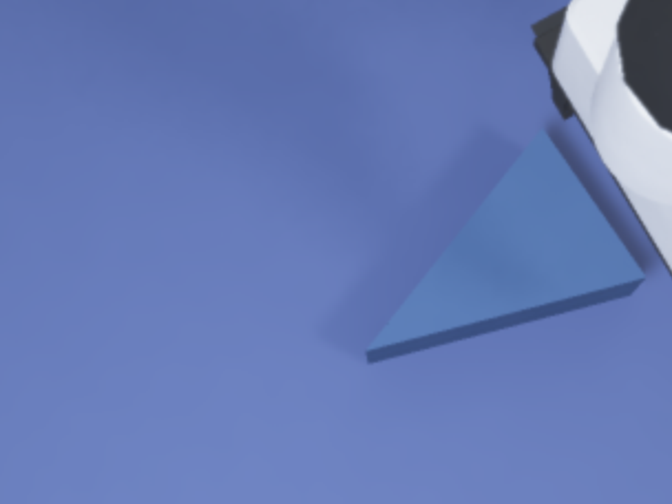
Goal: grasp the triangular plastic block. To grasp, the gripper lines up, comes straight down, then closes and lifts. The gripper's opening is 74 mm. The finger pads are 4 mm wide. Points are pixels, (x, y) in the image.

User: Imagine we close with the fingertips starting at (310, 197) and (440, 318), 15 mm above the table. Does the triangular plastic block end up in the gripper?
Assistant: No.
